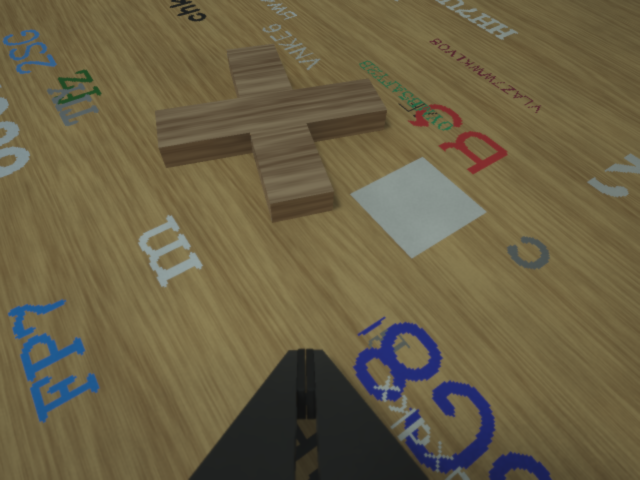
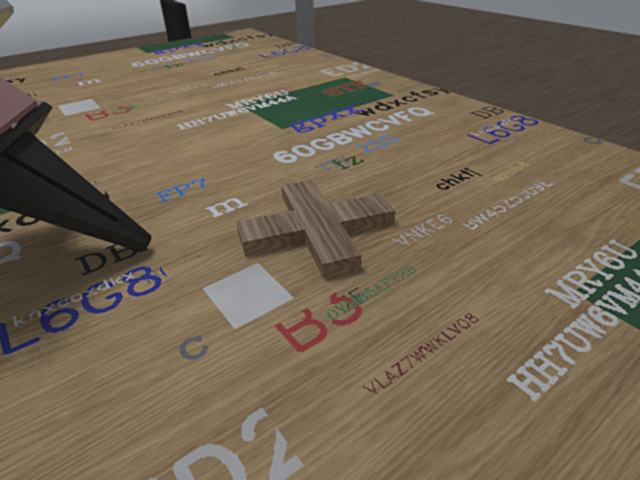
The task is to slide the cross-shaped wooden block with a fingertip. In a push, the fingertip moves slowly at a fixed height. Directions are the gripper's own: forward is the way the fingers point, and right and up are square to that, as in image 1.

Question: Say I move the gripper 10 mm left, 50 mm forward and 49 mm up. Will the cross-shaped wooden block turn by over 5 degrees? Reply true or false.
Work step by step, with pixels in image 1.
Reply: The push goes from [305, 361] to [278, 183].
In image 1, it goes mostly up.
The center of mass is at [273, 120].
The push's line passes through the center of mass.
Pushing up, through the center of mass, slides it with almost no turn.
Answer: false
